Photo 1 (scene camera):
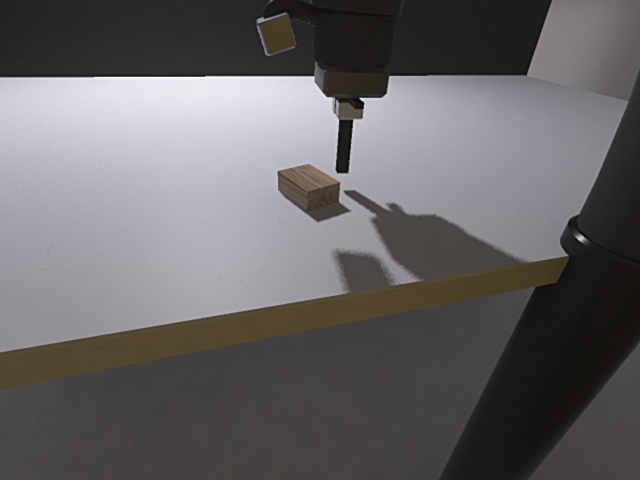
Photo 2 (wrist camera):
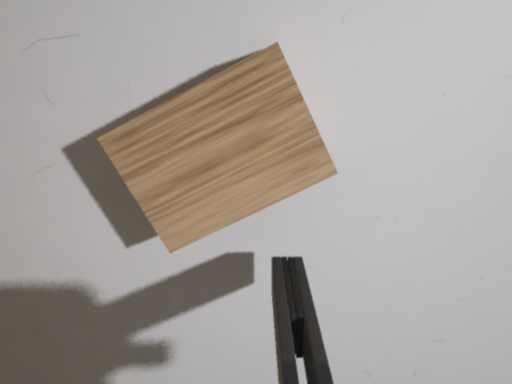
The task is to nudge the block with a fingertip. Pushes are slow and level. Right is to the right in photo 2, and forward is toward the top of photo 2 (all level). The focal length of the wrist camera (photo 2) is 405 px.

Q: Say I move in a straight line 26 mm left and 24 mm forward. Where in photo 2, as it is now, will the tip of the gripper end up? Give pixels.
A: (202, 201)

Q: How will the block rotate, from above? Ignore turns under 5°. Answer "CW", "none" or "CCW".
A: CW

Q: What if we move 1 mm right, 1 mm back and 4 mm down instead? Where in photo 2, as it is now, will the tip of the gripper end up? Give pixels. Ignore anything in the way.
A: (290, 271)

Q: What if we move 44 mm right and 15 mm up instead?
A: (446, 299)

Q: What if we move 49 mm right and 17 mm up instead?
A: (463, 302)

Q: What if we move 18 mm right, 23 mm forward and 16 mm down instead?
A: (337, 190)
